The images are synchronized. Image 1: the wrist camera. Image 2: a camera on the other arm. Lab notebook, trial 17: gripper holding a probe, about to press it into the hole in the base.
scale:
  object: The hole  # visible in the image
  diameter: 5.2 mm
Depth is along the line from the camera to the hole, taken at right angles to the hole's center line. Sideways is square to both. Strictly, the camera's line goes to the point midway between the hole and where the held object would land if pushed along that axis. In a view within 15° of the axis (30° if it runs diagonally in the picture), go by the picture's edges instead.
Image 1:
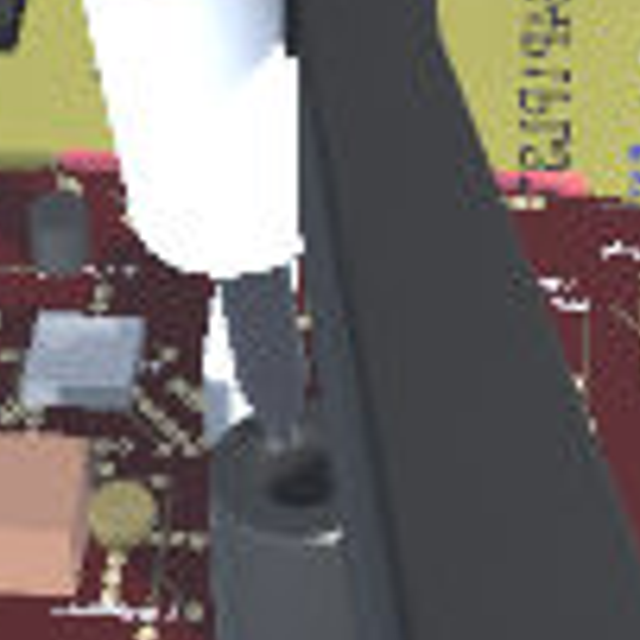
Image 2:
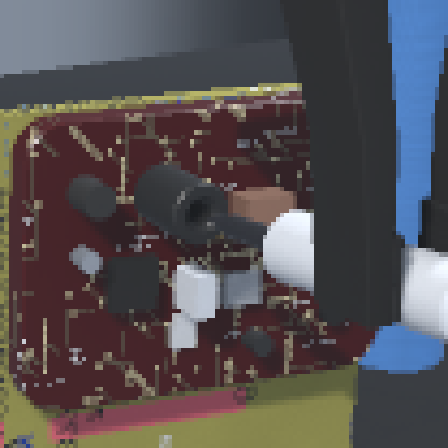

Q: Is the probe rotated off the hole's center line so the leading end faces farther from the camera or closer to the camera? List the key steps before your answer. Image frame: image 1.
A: Leading end at [284, 445]
30 mm back along its center line: [225, 124]
If it were straight, that would be at [277, 106]
The difference has a component of 13.6 px closer to the camera
At about 11.64 px/mm, that's 13.6 / 11.64 = 1.2 mm
Its back end leans asin(1.2 / 30) = 2° that way, so its leading end points farther from the camera
Answer: farther
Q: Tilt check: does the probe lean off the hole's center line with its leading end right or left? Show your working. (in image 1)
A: Leading end at [284, 445]
30 mm back along its center line: [225, 124]
If it were straight, that would be at [277, 106]
The difference has a component of 52.8 px left
At about 17.08 px/mm, that's 52.8 / 17.08 = 3.1 mm
Its back end leans asin(3.1 / 30) = 6° that way, so its leading end points right
Answer: right
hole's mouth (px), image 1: [300, 466]
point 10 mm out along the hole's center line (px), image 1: [298, 362]
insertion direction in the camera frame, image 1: [-0.04, 0.82, 0.57]
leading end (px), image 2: [210, 218]
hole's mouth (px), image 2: [202, 214]
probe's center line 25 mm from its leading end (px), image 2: [294, 247]
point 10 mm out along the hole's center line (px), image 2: [229, 228]
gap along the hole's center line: 1.3 mm
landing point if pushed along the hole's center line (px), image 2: [206, 217]
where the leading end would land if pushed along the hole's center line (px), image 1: [285, 458]
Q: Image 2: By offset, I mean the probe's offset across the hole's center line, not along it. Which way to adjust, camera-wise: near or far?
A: Near.
